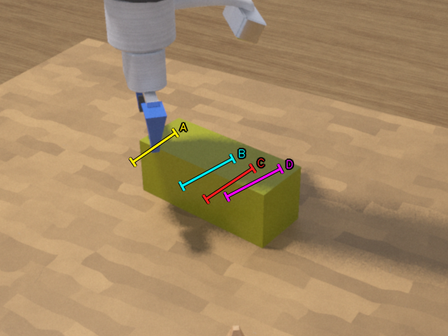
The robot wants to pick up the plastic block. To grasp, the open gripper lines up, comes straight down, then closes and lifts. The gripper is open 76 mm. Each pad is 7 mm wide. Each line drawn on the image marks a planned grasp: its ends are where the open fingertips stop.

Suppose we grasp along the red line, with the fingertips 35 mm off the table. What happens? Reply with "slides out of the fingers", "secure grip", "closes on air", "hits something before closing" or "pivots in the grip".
secure grip
